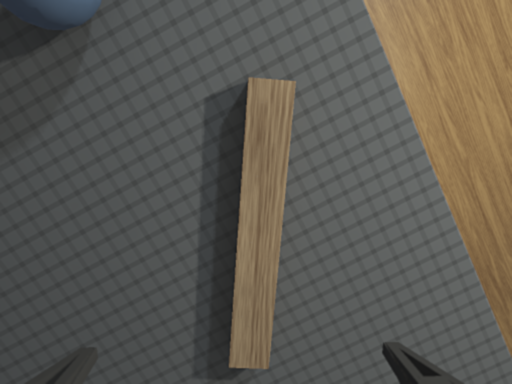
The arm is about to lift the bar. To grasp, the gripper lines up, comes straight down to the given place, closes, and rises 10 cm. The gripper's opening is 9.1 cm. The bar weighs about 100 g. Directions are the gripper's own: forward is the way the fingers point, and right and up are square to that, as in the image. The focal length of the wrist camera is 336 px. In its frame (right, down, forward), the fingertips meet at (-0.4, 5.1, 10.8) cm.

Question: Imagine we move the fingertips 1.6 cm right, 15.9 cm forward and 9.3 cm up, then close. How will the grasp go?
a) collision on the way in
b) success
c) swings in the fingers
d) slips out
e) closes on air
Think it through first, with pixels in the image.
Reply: Open fingertips: (201, 91) and (326, 92)
Their height above the table: 1.7 cm
Way in: clear.
The fingers overlap it by 0.3 cm from their tips.
Width at the pads: 3.3 cm
Once gripped, the pads press on it head-on.
Weight: about 100 g
Center of mass: (258, 232), 11.0 cm horizontally from the middle of where it's gripped
The pads can hold that.
Answer: b

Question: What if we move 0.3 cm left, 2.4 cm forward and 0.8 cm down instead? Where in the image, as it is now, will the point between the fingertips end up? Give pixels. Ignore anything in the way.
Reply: (233, 326)
